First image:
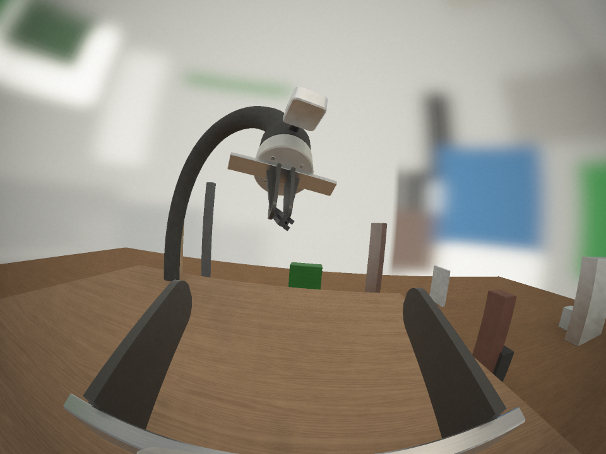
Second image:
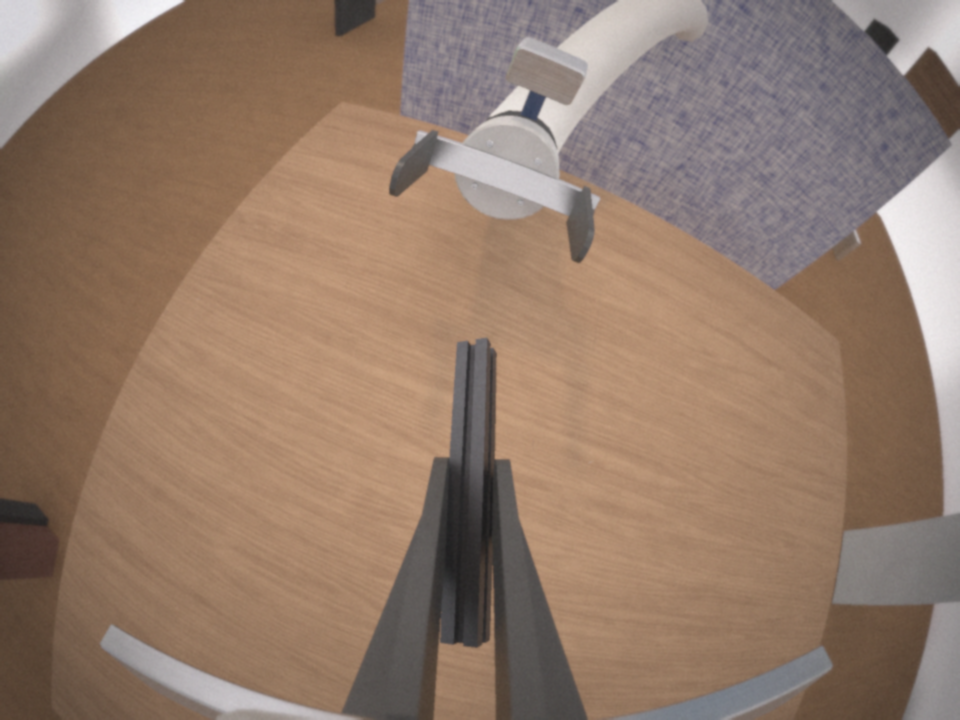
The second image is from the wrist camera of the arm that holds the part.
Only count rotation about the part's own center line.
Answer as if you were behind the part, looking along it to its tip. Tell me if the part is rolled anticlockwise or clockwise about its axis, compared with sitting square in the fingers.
Anticlockwise
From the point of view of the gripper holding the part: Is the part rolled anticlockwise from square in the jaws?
Yes
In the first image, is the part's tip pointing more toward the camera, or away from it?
Toward
